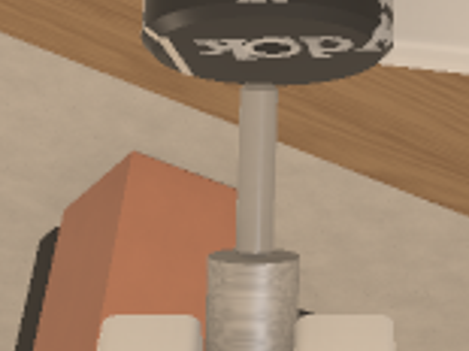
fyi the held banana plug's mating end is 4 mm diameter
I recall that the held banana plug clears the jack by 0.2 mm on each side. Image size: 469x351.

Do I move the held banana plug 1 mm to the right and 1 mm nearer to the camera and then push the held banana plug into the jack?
Not yet. Tilt the held banana plug's tail end 19° nearer to the camera, pivoting on its leading end. Then make that move, and guide it straight in.
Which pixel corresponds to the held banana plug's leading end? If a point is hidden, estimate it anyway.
(259, 83)
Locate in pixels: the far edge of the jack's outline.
(271, 54)
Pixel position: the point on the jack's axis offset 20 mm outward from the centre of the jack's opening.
(266, 237)
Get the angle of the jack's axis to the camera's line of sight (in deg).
73°
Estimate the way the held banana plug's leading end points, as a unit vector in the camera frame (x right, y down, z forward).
[0.02, -0.99, 0.10]
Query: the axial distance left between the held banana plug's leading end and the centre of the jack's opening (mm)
4 mm
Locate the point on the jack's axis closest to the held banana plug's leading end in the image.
(270, 82)
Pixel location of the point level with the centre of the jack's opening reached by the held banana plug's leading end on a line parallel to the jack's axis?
(260, 49)
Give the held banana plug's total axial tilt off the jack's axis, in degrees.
19°
